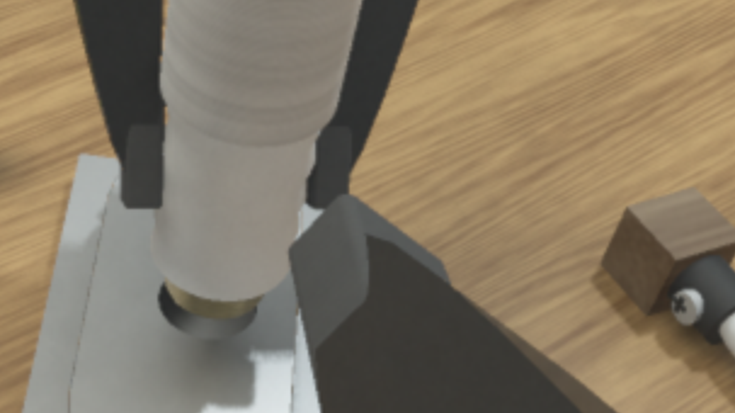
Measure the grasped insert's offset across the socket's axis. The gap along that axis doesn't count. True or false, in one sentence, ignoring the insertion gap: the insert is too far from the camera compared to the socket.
False, it is not too far from the camera.
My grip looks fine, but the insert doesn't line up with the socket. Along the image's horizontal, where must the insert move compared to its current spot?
To the left of it.
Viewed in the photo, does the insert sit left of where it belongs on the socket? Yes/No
No
